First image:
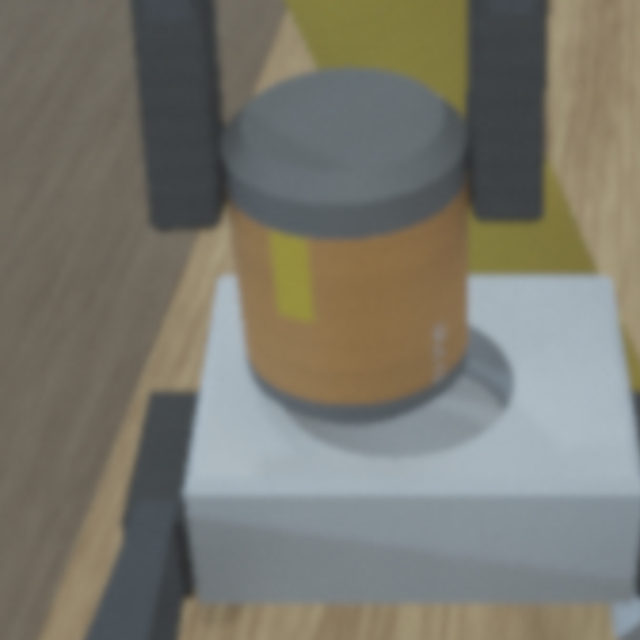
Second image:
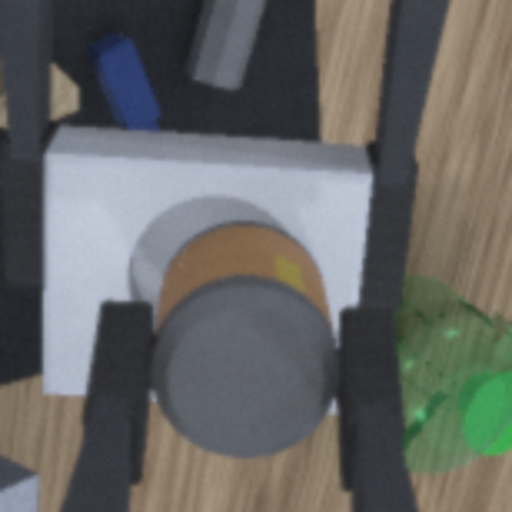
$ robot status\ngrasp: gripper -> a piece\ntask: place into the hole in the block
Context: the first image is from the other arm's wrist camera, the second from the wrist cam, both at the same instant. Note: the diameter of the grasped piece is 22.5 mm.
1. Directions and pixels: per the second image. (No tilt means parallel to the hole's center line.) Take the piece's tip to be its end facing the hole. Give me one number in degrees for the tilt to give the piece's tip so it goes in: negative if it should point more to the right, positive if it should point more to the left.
-2°
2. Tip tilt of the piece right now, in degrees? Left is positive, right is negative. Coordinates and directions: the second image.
+2°
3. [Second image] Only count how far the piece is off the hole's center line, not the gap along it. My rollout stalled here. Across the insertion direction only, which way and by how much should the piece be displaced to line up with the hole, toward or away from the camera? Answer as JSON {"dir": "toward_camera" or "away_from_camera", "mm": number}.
{"dir": "toward_camera", "mm": 1.6}
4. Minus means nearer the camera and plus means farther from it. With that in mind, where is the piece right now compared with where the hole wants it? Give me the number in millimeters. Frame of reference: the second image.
+1.6 mm
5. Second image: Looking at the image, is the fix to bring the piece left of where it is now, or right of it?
The fix is to bring it left.
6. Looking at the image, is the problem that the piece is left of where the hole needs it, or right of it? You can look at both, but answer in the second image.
It's right of it.
